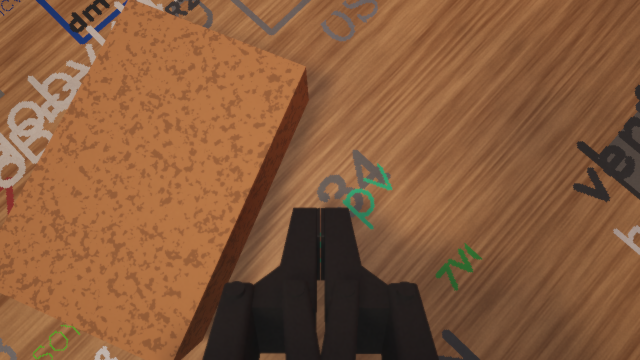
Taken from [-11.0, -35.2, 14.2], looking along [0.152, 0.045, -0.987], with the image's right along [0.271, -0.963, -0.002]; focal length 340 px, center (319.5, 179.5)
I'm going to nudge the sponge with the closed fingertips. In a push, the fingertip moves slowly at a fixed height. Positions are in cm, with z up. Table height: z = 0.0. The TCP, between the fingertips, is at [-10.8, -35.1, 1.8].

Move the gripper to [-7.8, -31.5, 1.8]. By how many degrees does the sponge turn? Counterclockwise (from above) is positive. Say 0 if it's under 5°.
11

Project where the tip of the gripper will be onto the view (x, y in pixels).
[251, 125]

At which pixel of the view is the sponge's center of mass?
[167, 175]
